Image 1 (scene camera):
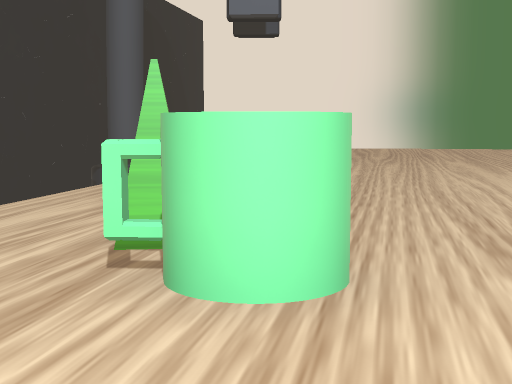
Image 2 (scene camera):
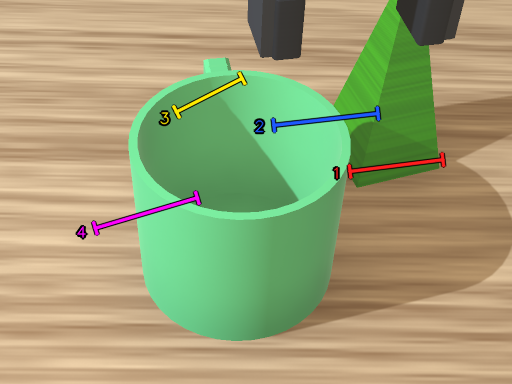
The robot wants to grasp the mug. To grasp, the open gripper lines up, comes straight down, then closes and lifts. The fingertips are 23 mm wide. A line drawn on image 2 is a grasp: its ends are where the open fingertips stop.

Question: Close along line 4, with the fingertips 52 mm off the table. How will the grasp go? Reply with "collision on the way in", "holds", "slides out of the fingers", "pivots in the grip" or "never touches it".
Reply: holds
